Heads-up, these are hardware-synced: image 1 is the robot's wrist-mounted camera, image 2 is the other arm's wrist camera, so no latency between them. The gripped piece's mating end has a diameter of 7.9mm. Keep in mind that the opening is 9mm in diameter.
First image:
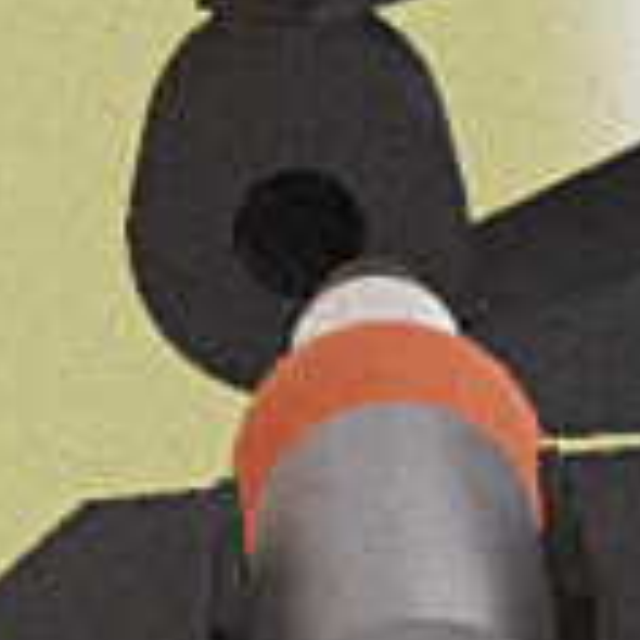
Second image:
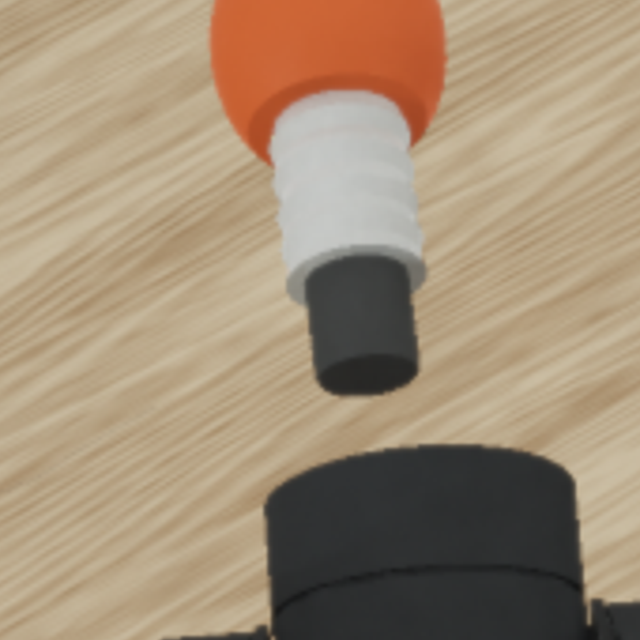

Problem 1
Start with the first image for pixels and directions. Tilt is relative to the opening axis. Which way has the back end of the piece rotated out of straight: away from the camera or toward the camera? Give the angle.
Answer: Away from the camera, 3°

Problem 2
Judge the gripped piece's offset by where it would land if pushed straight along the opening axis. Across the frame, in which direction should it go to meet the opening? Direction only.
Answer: left

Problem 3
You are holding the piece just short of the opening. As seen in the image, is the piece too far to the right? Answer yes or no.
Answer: Yes

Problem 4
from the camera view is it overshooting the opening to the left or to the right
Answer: to the right

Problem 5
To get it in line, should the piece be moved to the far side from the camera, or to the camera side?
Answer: To the camera side, 2.9 mm.

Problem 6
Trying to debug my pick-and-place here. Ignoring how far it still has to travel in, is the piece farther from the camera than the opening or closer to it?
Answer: Farther

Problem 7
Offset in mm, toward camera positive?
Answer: -2.9 mm
